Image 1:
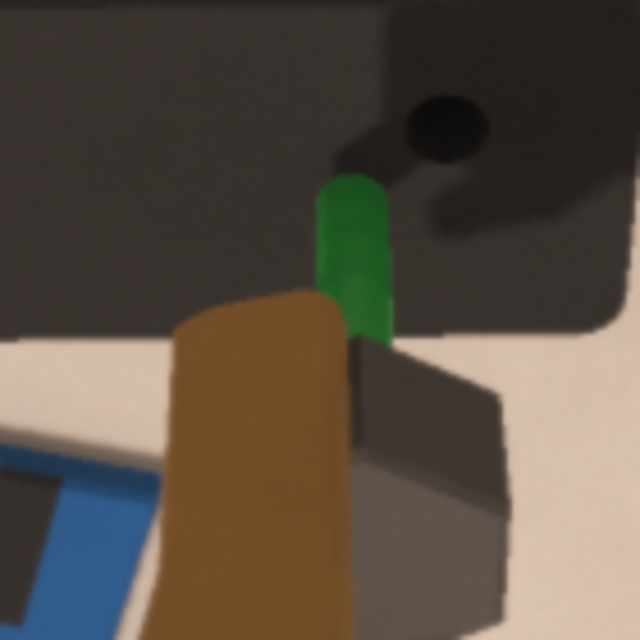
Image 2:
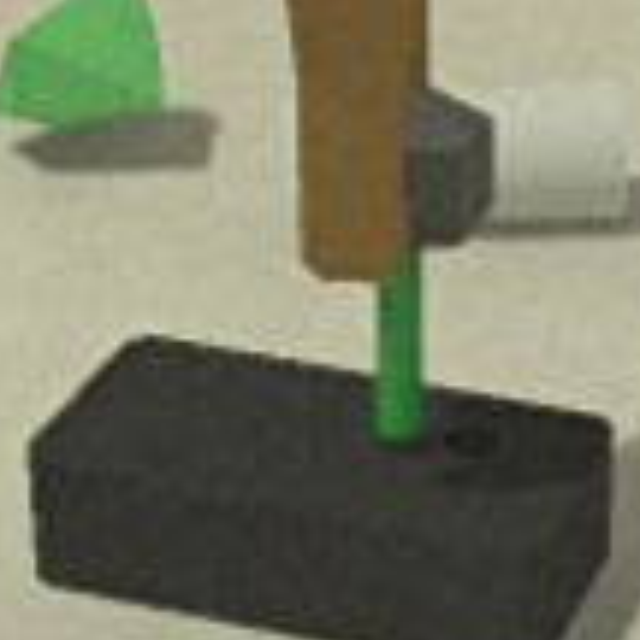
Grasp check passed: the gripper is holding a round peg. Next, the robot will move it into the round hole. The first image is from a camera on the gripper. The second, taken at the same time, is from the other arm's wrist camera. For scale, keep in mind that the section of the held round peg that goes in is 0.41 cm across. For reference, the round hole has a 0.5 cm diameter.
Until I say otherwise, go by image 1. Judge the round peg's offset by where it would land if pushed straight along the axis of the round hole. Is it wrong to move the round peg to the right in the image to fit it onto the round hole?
No

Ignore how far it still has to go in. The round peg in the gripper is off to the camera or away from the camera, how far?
Away from the camera, 3.2 mm.

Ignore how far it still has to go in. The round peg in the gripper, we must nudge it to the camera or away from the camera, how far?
To the camera, 3.2 mm.

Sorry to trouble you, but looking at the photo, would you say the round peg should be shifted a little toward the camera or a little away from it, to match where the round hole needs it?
toward
